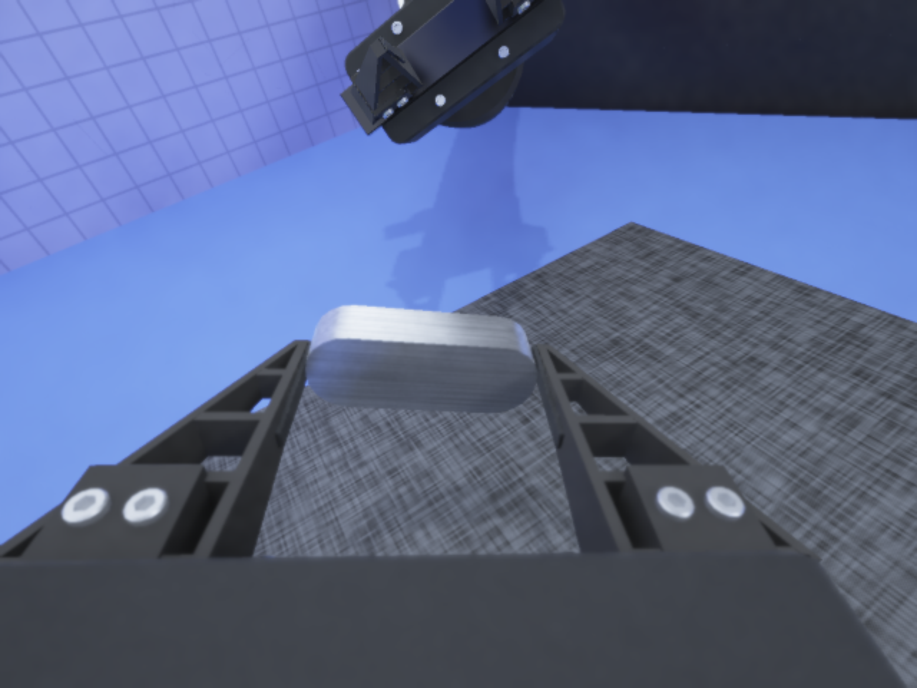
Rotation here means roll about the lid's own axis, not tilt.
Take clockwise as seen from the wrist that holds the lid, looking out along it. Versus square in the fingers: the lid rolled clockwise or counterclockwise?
Clockwise
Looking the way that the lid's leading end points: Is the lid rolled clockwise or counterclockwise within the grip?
Clockwise
